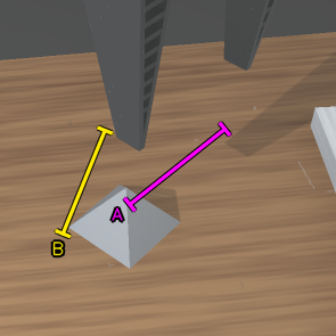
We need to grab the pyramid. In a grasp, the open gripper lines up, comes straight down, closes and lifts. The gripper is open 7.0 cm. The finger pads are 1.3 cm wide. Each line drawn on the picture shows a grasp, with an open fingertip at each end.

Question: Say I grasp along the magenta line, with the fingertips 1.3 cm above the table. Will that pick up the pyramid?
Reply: No
